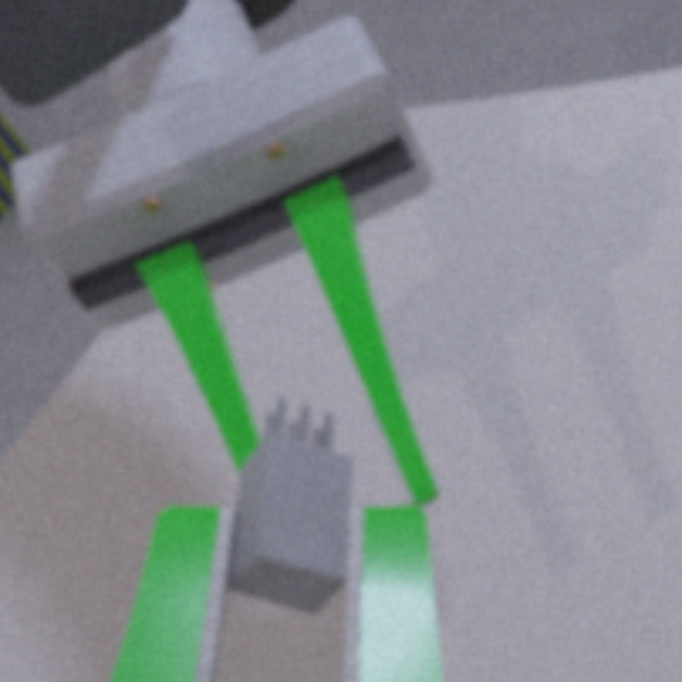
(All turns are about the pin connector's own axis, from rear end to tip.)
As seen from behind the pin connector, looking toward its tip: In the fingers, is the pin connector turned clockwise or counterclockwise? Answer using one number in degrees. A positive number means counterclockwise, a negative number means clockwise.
-28
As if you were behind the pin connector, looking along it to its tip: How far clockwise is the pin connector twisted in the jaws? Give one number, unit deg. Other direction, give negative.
28
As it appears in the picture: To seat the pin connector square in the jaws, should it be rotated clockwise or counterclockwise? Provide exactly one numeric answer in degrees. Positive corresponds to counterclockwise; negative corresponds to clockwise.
28
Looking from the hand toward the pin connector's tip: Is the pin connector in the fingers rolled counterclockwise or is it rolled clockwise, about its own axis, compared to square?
Clockwise
